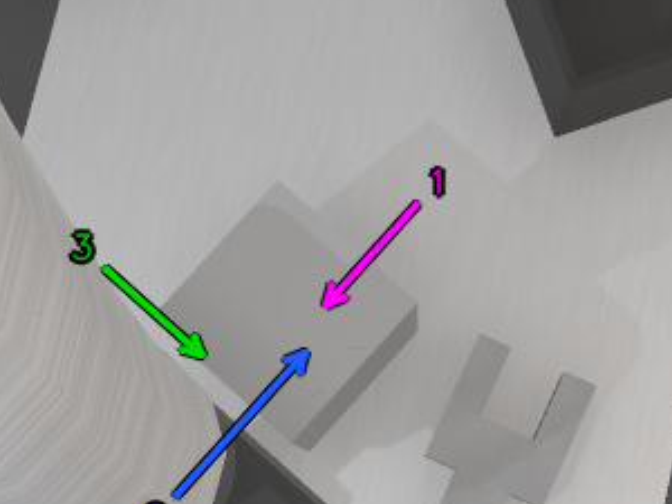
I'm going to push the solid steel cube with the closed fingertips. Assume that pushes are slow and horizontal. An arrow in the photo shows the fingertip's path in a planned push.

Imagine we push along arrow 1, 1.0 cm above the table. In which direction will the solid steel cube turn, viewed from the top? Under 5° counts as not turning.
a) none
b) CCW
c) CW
a
